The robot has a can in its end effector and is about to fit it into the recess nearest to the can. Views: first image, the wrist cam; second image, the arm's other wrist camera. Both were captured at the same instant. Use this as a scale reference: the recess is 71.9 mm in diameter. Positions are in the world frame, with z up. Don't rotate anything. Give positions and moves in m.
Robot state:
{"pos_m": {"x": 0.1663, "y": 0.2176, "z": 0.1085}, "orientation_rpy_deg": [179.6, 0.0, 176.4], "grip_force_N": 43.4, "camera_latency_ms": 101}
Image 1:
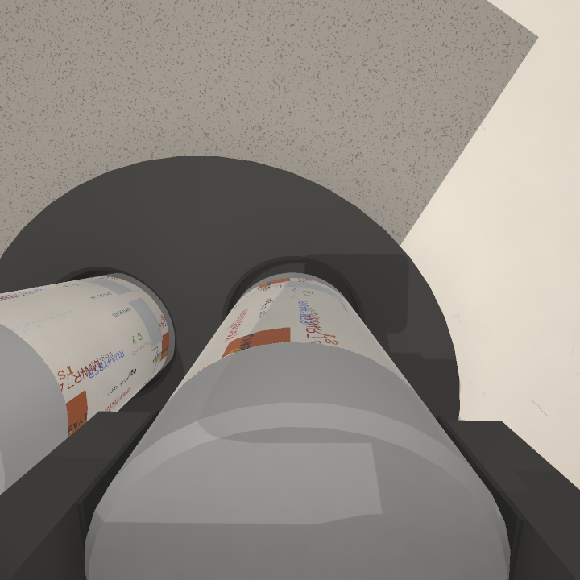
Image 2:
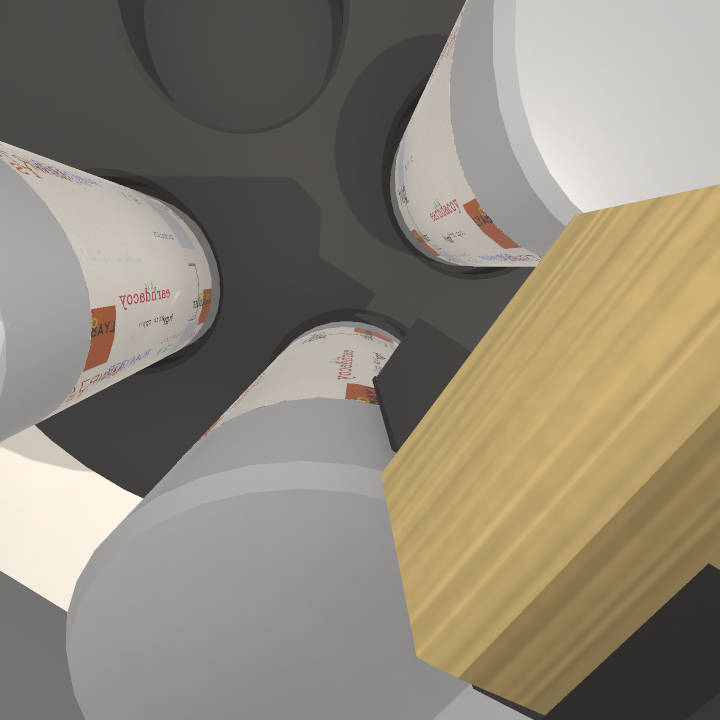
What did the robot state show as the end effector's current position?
{"x": 0.1663, "y": 0.2176, "z": 0.1085}
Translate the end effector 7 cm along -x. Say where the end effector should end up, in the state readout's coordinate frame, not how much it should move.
{"x": 0.0963, "y": 0.2176, "z": 0.1085}
